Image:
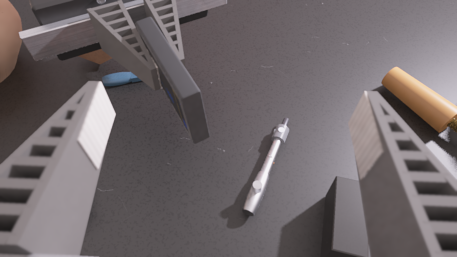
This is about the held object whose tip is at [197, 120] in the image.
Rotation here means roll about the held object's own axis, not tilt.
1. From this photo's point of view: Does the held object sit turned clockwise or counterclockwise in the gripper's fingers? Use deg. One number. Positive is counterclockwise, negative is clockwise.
5

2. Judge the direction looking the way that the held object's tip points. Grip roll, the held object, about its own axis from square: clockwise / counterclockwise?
Clockwise

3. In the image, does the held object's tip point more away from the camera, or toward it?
Toward
